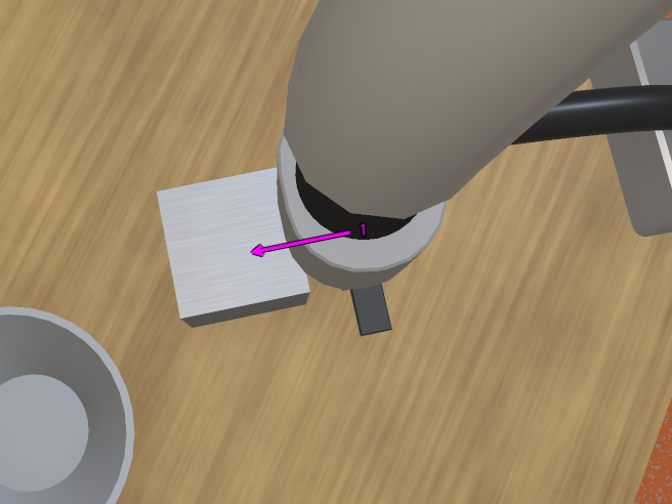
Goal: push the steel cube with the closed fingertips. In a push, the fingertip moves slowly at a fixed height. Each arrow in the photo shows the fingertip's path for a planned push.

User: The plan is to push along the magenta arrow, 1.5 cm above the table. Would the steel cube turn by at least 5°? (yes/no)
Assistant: no

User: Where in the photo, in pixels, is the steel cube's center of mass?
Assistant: [235, 251]

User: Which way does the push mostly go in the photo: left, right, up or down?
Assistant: left

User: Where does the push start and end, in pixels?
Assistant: From [348, 232] to [253, 252]
